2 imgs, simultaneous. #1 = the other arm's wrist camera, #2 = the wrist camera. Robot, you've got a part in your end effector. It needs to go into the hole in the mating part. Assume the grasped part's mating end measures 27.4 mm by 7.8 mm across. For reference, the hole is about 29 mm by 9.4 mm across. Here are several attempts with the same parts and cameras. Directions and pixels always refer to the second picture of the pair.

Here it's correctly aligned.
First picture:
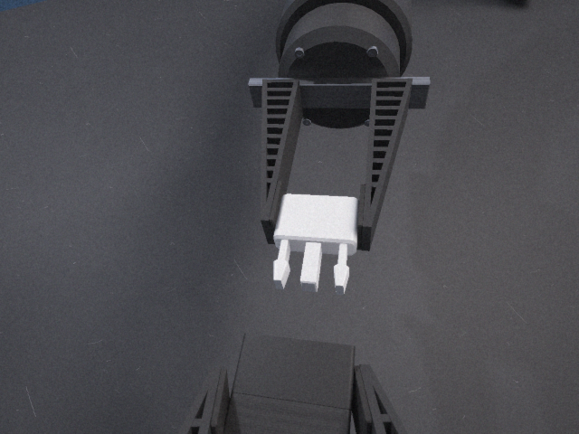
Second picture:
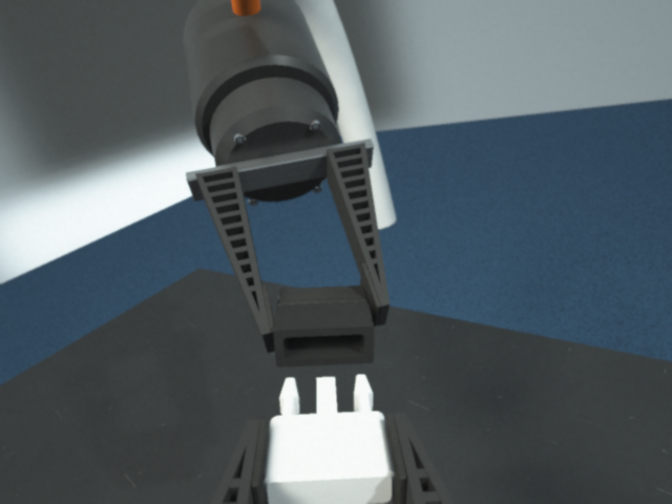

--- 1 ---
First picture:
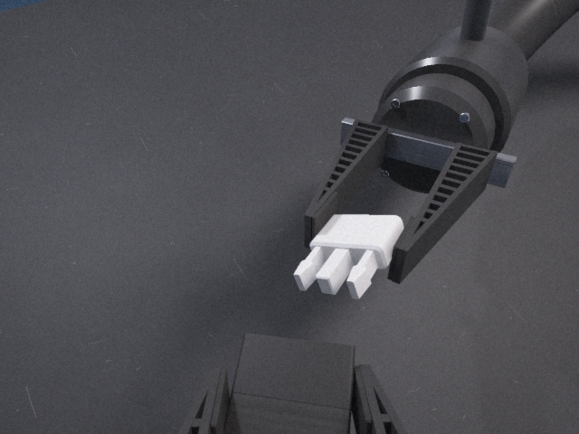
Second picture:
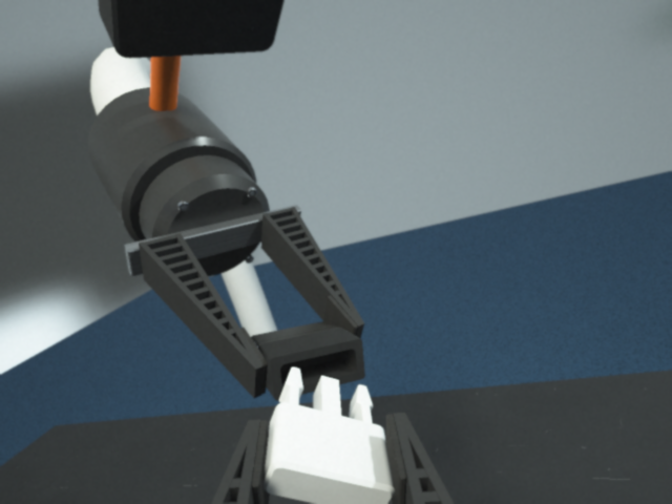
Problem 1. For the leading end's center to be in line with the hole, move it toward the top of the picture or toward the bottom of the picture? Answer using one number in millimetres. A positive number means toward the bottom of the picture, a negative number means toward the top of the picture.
+2.0
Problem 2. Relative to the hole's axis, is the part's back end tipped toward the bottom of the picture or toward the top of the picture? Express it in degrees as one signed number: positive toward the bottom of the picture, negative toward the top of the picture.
+17.8
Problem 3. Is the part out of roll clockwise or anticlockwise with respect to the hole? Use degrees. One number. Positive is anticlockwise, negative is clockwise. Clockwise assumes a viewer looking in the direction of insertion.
-21.1
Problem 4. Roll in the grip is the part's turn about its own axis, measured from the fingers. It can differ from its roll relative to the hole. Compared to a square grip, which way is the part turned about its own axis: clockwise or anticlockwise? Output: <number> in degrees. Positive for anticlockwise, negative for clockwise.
-21.1
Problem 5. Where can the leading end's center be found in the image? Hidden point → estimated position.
(325, 386)
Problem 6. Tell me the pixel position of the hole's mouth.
(319, 368)
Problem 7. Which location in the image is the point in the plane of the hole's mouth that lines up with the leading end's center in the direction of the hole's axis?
(303, 365)
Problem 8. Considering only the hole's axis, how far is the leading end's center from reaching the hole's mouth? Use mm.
21.1 mm
